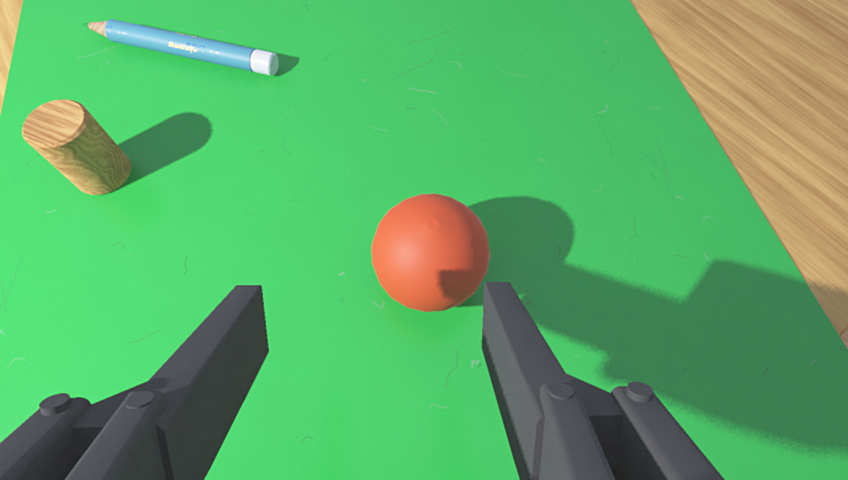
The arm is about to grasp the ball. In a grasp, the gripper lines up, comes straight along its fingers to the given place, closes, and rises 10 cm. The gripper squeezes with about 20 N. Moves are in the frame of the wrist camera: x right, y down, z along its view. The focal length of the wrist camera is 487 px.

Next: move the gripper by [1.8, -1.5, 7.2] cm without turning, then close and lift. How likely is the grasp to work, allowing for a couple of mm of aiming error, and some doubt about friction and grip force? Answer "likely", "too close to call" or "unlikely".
too close to call

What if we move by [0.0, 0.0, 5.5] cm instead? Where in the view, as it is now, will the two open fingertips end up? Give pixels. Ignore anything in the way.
[308, 298] and [467, 296]

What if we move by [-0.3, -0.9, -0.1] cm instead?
[255, 289] and [473, 286]
